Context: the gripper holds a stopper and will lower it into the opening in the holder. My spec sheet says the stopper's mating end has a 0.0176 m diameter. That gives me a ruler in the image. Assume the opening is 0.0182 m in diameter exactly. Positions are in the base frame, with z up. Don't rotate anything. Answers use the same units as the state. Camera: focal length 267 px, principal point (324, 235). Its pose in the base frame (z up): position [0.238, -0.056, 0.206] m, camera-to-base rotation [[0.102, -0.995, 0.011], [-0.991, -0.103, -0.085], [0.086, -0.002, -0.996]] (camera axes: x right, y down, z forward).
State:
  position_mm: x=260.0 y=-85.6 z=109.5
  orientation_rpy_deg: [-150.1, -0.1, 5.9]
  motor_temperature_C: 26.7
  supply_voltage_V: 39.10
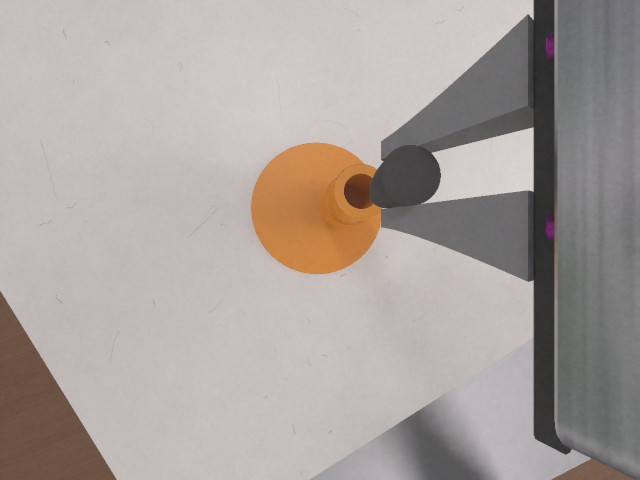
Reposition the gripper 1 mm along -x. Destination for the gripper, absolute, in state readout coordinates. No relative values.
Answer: x=259.0 y=-85.6 z=109.5

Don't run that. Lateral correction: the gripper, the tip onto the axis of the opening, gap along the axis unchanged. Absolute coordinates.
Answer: x=263.9 y=-80.9 z=109.5

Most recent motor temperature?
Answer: 26.7 C
